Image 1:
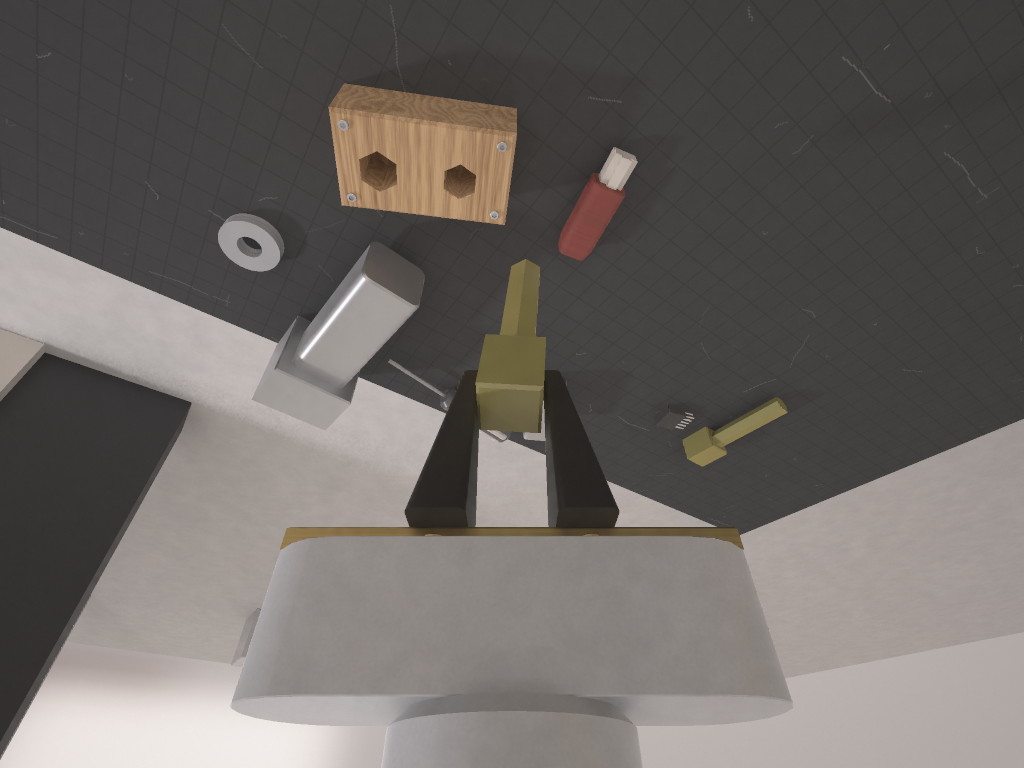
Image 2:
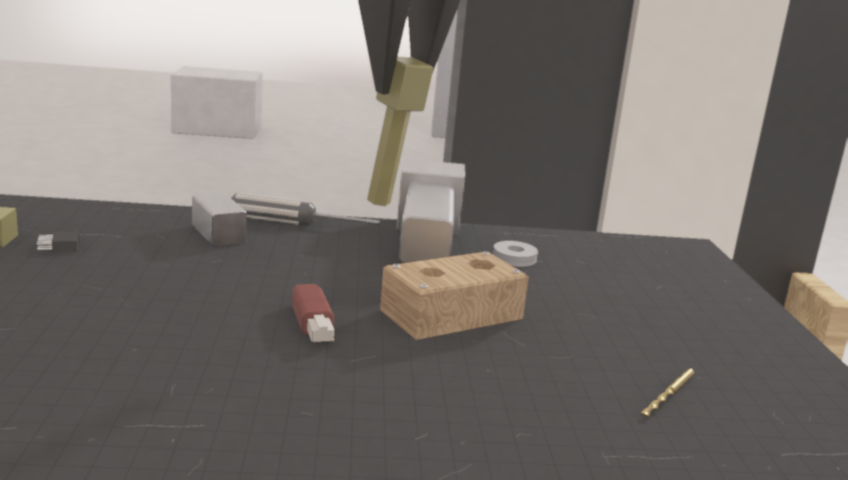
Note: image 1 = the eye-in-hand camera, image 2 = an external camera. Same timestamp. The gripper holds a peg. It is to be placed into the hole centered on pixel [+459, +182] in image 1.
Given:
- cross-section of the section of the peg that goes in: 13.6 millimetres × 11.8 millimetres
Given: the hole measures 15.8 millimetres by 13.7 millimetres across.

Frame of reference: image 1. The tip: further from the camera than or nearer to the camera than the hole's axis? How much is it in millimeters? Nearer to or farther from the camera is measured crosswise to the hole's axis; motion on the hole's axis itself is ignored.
16.5 mm further
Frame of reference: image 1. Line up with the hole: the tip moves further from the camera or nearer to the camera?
nearer
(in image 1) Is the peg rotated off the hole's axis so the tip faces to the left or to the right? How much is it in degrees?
5 degrees right
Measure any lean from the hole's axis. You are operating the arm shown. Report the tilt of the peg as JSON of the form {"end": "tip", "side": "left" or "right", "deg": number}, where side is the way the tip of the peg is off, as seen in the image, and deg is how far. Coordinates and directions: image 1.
{"end": "tip", "side": "right", "deg": 5}
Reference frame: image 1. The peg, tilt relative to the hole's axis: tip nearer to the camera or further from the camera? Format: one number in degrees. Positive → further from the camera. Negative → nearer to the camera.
6
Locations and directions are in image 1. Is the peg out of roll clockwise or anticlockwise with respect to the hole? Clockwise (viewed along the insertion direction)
anticlockwise
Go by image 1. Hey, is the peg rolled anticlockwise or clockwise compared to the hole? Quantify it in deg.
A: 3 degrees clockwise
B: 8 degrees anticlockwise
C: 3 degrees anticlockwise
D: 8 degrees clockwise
B
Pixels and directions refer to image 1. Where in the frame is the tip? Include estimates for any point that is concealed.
(525, 273)
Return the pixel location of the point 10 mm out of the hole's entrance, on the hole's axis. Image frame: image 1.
(458, 193)
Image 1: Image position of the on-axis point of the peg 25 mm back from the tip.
(521, 306)
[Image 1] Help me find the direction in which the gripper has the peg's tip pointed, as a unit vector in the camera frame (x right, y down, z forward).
[0.08, -0.66, 0.75]
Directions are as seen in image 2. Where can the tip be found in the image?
(378, 202)
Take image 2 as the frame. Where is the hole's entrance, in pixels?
(432, 271)
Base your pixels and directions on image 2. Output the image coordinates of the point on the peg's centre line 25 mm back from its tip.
(387, 160)
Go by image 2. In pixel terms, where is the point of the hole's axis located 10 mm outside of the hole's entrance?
(433, 255)
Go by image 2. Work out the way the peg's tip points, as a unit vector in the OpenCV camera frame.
[-0.22, 0.91, 0.36]
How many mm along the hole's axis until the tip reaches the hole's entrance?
40.9 mm
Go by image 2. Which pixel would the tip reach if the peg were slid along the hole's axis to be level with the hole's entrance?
(373, 269)
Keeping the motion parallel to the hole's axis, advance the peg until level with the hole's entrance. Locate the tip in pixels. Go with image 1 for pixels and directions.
(524, 221)
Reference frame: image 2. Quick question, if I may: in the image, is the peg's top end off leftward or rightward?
It is off 8° rightward.
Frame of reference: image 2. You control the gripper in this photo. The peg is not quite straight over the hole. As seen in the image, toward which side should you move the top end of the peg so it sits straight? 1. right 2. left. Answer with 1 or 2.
2
